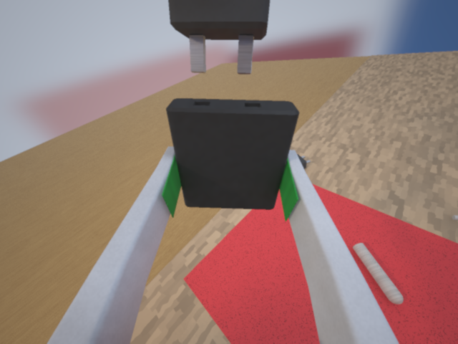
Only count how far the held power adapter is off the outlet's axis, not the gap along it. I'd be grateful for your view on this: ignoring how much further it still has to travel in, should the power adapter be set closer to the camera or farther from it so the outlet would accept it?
closer
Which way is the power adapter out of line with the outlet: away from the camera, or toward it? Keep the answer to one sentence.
It is out of line away from the camera.
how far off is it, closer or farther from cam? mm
farther, 17.2 mm
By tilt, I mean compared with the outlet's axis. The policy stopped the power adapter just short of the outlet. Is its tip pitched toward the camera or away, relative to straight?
Its tip is pitched toward the camera.
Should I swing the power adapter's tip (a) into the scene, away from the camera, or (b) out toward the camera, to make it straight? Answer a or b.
a
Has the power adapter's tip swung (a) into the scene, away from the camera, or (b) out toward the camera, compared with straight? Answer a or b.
b
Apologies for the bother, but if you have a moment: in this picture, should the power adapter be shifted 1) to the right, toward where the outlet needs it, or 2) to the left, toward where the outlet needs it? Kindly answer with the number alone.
1
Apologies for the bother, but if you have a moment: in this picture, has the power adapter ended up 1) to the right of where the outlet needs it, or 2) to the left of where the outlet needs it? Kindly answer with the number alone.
2
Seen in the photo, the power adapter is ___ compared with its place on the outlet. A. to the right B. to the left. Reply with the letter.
B
